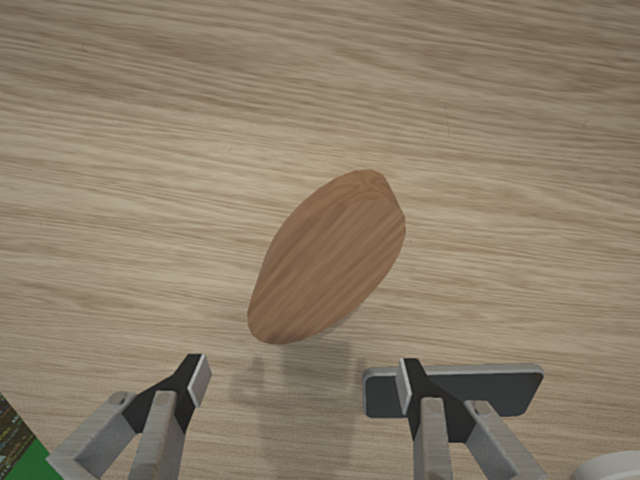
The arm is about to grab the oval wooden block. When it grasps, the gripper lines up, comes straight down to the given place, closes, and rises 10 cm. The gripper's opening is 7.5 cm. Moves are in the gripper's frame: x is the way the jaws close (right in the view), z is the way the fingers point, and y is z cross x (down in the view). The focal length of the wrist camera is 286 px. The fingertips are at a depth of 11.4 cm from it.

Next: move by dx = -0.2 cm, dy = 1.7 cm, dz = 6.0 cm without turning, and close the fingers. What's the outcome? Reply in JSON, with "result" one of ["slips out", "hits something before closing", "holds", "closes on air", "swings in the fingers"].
{"result": "holds"}

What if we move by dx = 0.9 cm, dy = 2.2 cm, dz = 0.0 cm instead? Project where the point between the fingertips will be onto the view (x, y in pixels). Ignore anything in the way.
(325, 397)

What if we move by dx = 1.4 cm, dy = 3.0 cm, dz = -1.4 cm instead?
(336, 443)
